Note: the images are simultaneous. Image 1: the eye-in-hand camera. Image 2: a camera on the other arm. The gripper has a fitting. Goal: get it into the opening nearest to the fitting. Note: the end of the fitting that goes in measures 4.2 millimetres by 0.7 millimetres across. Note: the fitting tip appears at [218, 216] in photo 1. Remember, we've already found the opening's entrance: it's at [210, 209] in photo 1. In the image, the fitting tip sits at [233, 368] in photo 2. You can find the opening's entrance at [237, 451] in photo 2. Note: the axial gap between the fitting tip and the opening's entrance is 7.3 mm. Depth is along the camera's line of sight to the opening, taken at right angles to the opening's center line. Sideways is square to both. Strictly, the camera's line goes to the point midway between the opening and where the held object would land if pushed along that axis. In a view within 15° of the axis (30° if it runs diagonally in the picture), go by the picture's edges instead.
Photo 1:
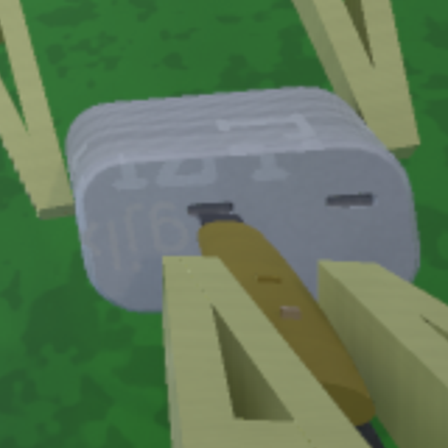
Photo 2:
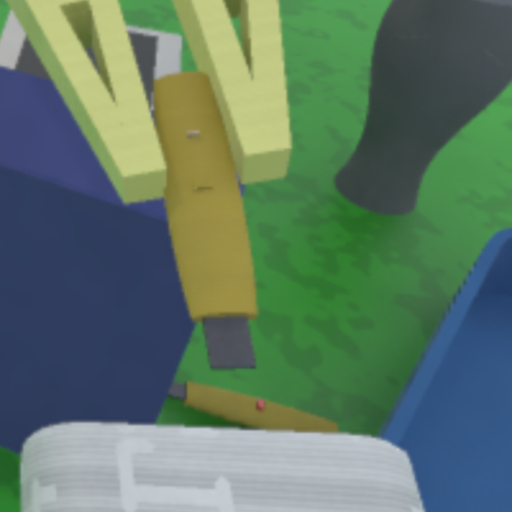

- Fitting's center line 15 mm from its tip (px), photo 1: [256, 281]
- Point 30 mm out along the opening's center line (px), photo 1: [285, 384]
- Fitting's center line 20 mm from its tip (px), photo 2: [200, 188]
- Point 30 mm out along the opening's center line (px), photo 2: [191, 191]
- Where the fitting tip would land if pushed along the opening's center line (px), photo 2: [247, 441]
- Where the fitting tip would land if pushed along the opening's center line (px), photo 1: [204, 184]

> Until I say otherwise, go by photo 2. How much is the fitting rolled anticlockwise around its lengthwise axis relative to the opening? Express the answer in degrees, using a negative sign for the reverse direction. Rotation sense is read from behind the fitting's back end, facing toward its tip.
-8.5

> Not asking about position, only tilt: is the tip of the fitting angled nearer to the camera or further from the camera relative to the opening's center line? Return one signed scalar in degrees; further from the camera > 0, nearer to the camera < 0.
5.9

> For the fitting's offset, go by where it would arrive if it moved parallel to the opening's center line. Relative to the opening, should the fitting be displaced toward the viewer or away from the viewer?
Away from the viewer

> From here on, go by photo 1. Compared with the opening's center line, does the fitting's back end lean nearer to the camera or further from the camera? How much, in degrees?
5.2° nearer

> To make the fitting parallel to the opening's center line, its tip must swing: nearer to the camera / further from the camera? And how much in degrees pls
5.2° nearer
